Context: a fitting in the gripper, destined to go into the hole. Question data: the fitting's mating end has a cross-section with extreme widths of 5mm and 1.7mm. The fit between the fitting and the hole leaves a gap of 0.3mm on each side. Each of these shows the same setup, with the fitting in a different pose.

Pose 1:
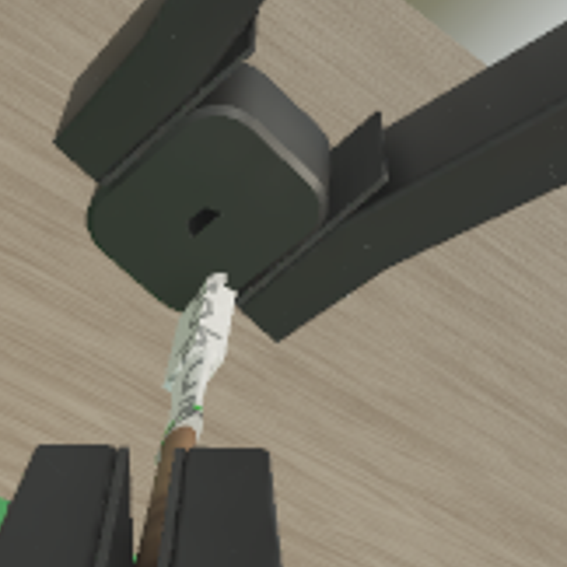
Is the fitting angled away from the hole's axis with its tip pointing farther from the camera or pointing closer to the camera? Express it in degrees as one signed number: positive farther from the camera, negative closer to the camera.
0

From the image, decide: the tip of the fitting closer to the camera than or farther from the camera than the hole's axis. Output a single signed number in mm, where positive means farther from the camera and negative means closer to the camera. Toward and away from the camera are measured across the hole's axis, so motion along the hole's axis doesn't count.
0.4

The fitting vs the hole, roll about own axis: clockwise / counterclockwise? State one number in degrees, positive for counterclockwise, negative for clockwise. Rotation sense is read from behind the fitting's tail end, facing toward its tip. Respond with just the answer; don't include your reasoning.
14
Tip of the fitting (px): (211, 283)
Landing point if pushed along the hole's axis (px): (223, 227)
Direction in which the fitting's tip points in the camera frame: [0.04, -0.48, 0.87]

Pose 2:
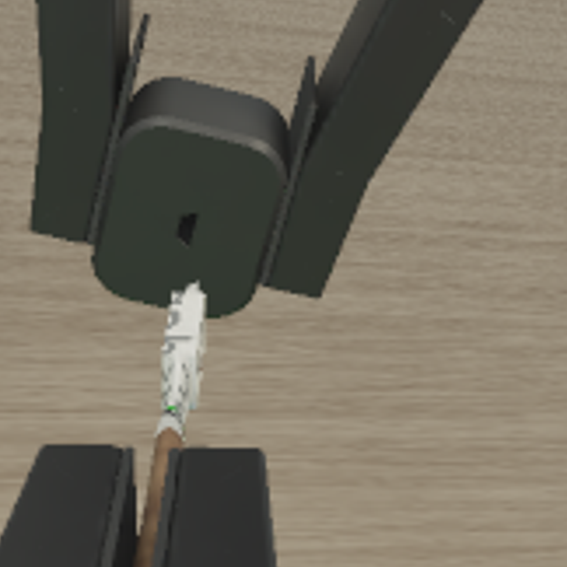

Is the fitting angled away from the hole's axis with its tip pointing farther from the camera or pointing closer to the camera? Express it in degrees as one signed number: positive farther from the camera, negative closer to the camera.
0

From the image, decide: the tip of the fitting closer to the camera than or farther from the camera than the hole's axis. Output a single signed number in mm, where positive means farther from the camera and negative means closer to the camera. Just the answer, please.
-2.7
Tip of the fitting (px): (192, 296)
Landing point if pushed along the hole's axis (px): (204, 215)
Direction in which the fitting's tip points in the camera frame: [0.00, -0.45, 0.89]

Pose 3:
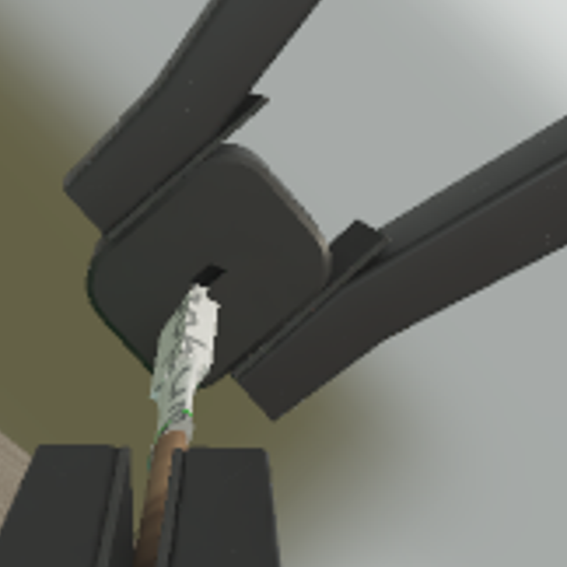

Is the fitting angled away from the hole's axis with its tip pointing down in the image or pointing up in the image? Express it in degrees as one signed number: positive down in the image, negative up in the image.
-19

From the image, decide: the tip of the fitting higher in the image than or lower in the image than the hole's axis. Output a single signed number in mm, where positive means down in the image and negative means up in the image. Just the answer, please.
0.4

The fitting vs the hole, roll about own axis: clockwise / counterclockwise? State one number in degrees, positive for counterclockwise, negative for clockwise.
18
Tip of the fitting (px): (192, 296)
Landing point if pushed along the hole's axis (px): (191, 281)
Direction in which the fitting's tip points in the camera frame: [0.00, -0.45, 0.89]

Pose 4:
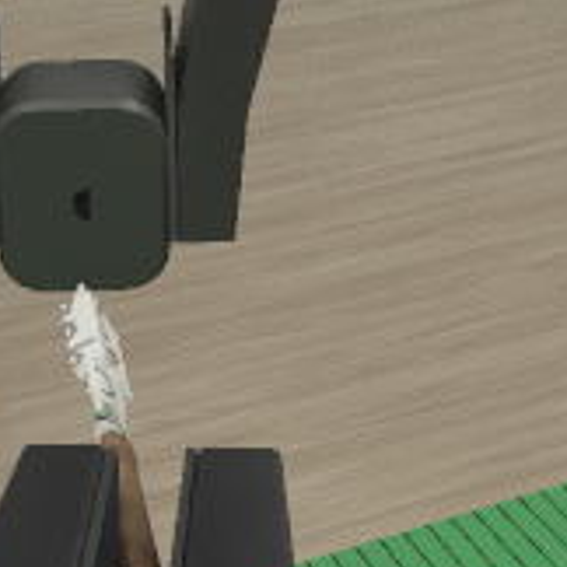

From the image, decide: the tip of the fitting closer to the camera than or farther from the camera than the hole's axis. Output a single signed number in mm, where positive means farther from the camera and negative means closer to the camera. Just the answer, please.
1.2

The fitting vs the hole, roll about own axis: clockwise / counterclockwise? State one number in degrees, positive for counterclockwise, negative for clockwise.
24
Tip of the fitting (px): (84, 298)
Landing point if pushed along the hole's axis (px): (88, 214)
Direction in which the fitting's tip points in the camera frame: [-0.24, -0.44, 0.86]
